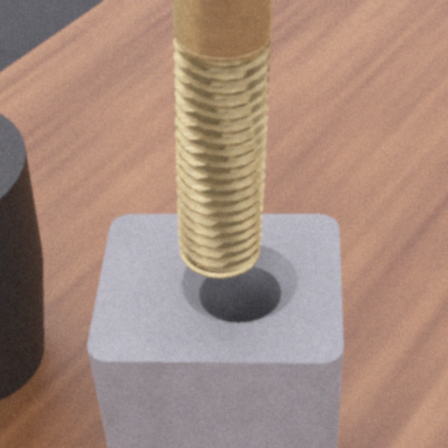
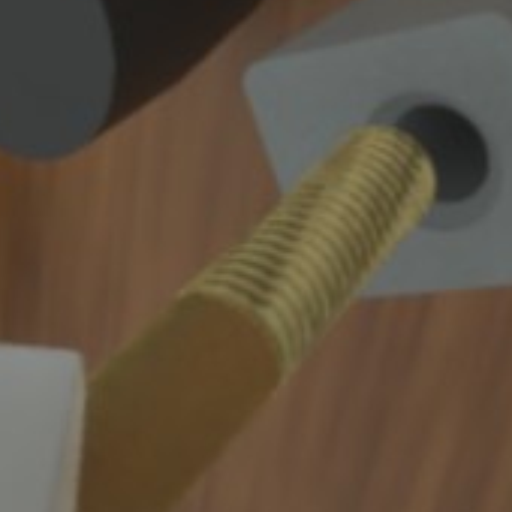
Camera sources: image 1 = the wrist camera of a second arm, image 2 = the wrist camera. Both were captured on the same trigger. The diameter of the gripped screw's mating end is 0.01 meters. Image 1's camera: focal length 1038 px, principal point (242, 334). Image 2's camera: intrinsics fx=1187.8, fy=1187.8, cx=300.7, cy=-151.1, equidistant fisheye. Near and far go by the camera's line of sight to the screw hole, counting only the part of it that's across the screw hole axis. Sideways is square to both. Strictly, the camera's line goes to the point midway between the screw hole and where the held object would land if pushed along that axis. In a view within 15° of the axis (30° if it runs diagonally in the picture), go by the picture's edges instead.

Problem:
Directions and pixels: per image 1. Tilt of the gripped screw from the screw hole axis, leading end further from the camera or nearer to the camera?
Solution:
Further

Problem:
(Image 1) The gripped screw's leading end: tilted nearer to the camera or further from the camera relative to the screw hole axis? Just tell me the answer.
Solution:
Further

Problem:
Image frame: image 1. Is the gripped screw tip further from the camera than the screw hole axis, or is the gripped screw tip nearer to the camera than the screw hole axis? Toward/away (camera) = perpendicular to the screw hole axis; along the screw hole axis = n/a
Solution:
Further

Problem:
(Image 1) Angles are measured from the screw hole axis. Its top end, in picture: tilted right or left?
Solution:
right

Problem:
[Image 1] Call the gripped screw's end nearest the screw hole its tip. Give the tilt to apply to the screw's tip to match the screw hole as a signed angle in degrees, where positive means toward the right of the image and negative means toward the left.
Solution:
+3°

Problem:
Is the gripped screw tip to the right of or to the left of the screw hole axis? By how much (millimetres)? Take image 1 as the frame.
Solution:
2.2 mm left

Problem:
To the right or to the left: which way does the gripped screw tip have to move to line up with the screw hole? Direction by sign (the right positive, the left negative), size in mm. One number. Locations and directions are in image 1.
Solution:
+2.2
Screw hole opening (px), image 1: (239, 281)
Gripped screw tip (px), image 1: (219, 251)
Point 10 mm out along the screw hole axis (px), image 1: (236, 219)
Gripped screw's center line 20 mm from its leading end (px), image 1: (221, 115)
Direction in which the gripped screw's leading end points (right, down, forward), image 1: [-0.03, 0.66, 0.75]
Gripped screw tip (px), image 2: (386, 173)
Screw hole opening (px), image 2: (429, 163)
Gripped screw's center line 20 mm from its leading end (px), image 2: (284, 283)
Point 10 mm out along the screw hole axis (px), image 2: (381, 210)
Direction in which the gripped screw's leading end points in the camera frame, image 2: [0.44, -0.19, 0.88]
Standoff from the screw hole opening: 4.0 mm
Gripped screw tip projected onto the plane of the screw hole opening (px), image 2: (404, 156)
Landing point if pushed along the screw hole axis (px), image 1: (221, 275)

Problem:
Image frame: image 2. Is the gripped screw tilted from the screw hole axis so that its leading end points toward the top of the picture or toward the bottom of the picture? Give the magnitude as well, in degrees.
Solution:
3° up

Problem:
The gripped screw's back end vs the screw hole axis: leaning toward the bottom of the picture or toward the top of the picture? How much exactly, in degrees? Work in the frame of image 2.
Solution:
3° down
